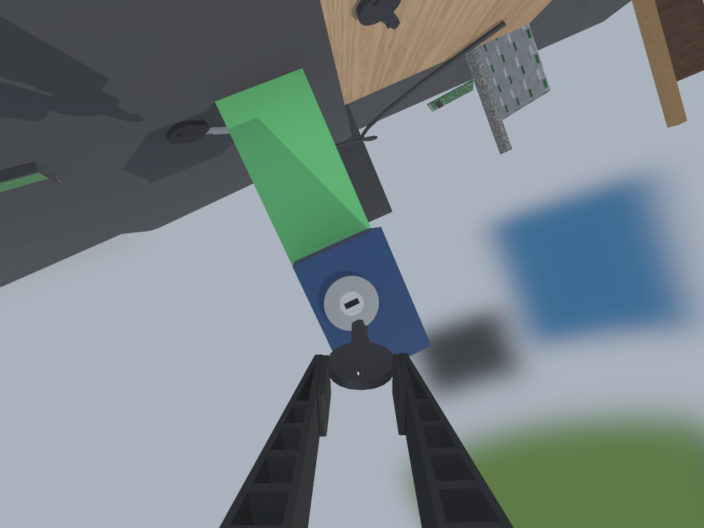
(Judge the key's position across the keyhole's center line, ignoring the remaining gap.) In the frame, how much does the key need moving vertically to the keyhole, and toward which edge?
2.9 mm, toward the top edge
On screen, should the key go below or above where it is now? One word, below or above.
above
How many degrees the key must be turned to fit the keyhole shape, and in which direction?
22° counterclockwise
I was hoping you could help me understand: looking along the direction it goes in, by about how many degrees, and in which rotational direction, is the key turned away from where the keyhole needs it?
22° clockwise
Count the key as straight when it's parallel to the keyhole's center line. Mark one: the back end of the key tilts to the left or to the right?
left
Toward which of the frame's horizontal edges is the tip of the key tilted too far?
Toward the top edge
